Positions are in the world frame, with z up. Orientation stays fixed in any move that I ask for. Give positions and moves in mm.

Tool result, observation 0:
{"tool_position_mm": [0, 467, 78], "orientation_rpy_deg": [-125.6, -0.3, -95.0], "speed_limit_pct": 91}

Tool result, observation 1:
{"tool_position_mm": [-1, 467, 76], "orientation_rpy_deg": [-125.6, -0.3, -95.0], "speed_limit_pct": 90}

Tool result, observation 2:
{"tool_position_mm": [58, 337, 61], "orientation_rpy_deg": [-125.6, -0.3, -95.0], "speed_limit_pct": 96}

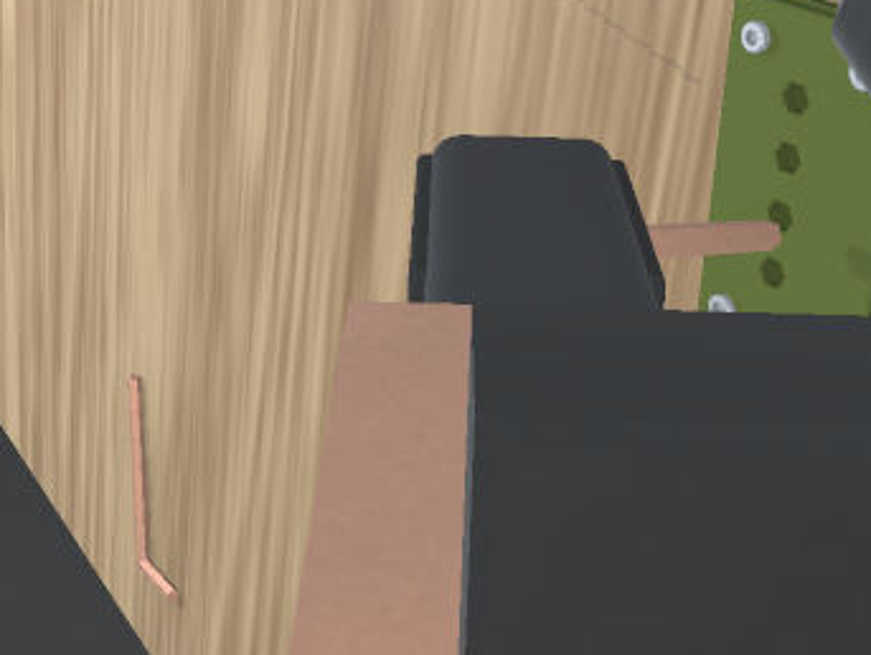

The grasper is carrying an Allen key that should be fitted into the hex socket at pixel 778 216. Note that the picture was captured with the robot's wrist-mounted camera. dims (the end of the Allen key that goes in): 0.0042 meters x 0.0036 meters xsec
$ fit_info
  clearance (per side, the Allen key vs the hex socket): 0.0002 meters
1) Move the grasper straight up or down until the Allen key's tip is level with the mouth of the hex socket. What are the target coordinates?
[58, 337, 55]
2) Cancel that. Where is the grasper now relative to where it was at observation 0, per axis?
[58, -130, -17]
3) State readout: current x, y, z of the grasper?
[58, 337, 61]
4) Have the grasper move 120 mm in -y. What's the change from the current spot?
[0, -120, 0]
